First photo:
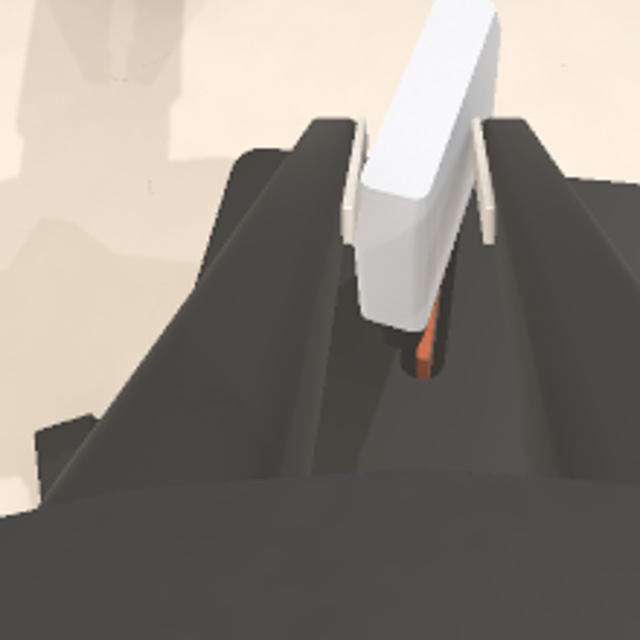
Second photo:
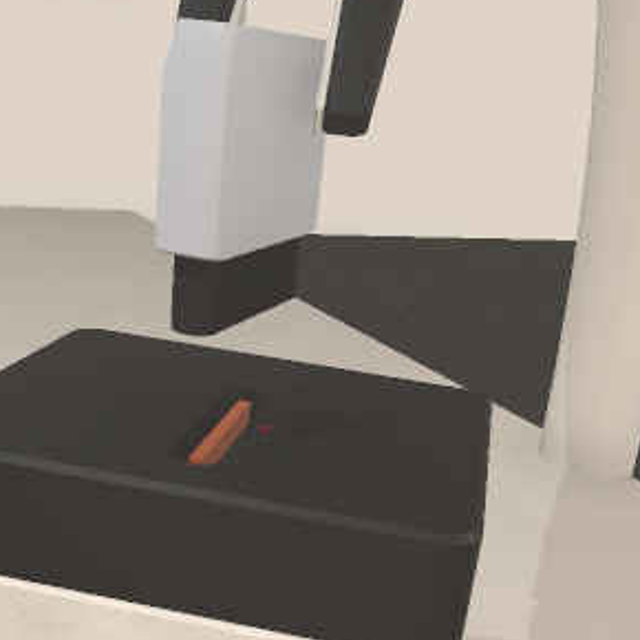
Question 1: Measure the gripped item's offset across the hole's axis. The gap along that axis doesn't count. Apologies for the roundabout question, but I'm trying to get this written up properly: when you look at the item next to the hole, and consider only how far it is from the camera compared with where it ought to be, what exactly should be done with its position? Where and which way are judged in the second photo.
Move it closer to the camera

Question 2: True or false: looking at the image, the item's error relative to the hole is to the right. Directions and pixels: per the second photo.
True

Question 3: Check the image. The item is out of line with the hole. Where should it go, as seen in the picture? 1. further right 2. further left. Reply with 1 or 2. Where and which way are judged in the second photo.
2
